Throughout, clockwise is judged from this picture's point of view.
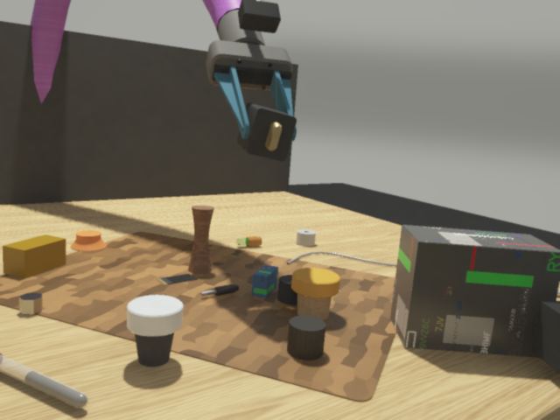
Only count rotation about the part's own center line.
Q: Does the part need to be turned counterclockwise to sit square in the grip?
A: Yes
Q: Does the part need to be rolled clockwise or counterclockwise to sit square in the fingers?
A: Counterclockwise
